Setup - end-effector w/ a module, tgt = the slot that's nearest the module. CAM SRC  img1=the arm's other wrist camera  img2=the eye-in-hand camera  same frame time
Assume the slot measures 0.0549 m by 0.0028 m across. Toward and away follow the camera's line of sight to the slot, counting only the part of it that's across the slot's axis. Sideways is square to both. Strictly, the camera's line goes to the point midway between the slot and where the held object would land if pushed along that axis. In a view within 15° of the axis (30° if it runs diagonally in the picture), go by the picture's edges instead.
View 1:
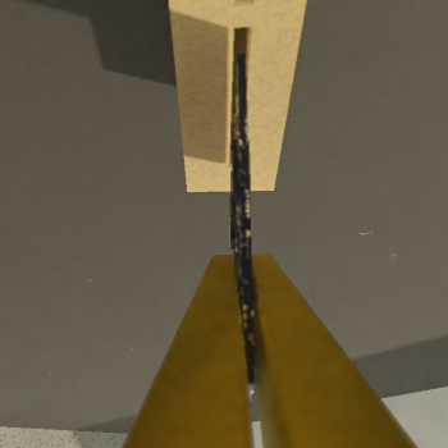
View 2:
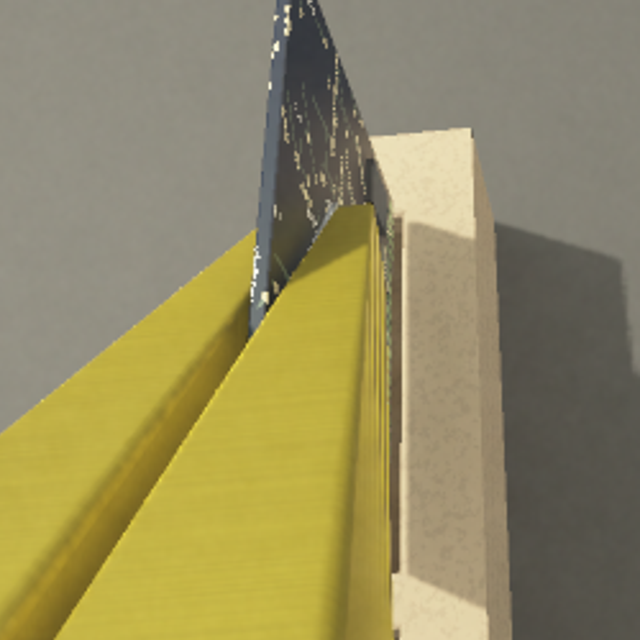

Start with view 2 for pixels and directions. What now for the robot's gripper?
It's lined up and straight, so push it straight in.

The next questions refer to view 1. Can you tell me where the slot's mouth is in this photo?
x=237, y=108

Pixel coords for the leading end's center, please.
x=237, y=127

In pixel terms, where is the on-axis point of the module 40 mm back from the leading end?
x=242, y=298

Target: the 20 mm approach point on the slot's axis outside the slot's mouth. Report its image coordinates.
x=239, y=190

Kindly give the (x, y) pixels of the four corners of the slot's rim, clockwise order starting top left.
x=233, y=29, x=248, y=28, x=240, y=165, x=229, y=165

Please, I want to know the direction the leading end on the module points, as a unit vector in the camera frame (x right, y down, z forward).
[-0.01, -0.96, 0.27]

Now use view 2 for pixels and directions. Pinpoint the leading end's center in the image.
x=386, y=363

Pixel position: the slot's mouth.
x=391, y=378

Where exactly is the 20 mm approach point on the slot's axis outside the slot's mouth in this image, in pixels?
x=364, y=323

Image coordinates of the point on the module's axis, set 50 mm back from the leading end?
x=301, y=193

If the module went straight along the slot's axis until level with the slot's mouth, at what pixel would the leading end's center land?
x=391, y=374

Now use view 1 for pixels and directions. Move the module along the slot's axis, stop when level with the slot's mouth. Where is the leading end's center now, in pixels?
x=237, y=109
